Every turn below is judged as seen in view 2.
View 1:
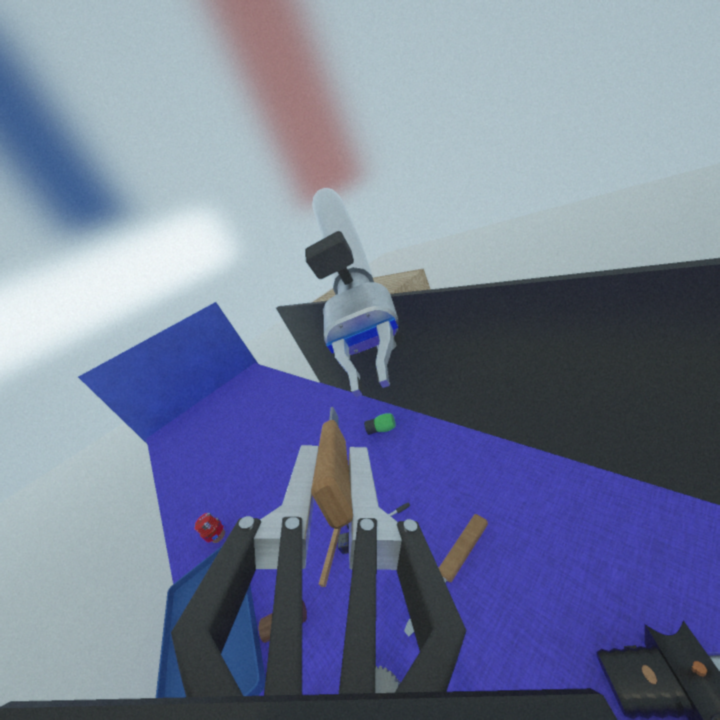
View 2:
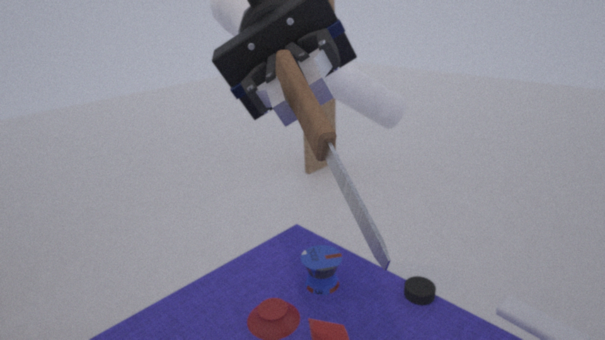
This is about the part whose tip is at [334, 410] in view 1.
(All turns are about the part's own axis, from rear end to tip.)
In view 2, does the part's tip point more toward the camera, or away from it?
toward
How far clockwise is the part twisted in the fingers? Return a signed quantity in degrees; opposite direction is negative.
31
